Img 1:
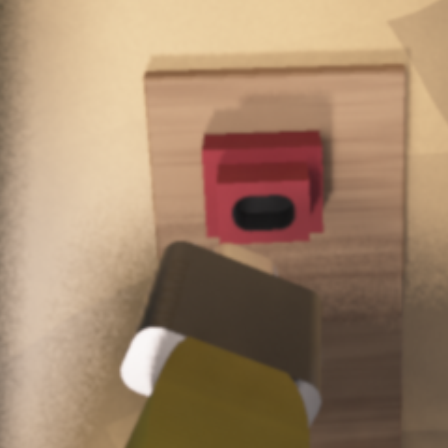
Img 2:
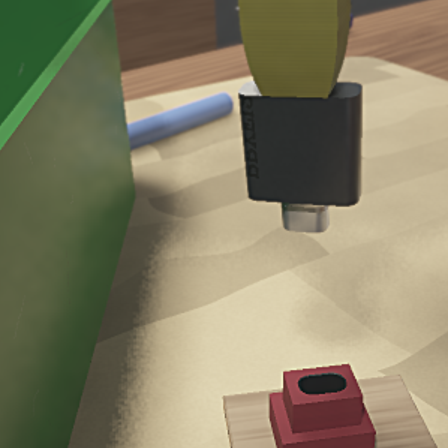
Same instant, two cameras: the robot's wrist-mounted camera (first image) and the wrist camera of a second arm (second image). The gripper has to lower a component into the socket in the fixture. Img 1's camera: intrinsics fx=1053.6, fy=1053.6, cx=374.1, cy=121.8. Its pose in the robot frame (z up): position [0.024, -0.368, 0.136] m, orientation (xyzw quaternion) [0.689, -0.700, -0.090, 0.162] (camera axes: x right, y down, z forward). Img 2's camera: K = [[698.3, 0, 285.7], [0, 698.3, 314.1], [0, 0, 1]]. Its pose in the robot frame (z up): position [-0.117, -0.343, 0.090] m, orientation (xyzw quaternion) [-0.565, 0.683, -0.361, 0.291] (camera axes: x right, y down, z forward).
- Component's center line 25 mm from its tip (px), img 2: [298, 52]
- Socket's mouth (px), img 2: [322, 383]
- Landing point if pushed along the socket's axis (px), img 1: [245, 166]
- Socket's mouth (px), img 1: [263, 213]
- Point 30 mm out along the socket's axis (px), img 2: [331, 216]
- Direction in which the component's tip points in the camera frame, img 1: [-0.04, -0.35, 0.93]
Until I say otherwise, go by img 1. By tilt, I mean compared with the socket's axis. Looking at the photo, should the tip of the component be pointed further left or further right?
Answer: It should be pointed further left.
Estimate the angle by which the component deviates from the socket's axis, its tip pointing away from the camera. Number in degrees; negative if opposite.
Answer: 0
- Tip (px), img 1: [242, 266]
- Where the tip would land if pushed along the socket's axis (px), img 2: [301, 360]
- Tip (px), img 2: [305, 226]
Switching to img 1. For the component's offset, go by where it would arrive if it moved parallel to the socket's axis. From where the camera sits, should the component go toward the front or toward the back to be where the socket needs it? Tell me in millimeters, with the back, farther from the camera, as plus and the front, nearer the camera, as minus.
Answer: +6 mm
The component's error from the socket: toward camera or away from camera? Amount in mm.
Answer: Toward camera, 6 mm.
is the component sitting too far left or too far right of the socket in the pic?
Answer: too far left
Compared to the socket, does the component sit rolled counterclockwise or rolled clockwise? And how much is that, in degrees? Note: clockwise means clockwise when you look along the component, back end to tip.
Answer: Clockwise, 25 deg
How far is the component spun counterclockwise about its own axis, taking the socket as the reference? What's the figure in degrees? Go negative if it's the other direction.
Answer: -25
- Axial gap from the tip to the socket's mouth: 25 mm
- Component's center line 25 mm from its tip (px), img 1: [216, 421]
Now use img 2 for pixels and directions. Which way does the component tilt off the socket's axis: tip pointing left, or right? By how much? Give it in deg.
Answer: Right, 4 deg
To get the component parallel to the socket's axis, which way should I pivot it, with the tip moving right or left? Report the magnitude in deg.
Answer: Left, 4 deg
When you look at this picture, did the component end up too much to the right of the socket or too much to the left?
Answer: left
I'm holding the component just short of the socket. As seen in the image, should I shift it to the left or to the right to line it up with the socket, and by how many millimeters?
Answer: To the right, 4 mm
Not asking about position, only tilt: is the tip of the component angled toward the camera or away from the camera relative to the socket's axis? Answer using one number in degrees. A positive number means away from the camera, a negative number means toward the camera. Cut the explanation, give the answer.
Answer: 1
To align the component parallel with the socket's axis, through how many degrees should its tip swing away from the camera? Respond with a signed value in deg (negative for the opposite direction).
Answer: -1
